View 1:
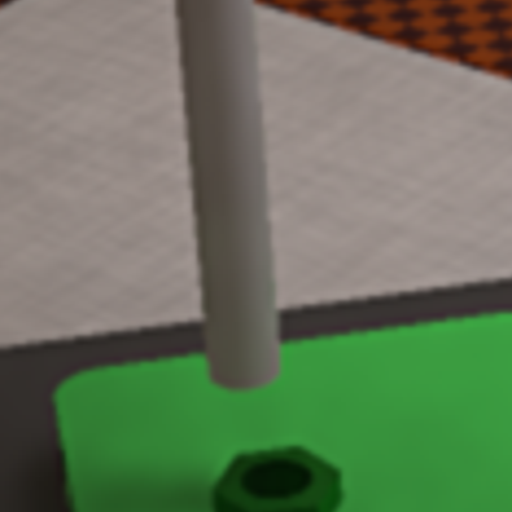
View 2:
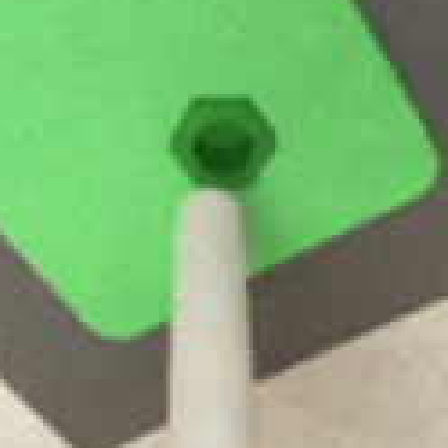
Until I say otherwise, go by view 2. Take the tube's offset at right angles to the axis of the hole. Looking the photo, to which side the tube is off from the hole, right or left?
Left
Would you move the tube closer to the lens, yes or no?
Yes
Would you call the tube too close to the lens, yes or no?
No
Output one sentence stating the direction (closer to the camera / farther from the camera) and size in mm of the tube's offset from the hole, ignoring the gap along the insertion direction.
The tube is 6.9 mm farther from the camera.
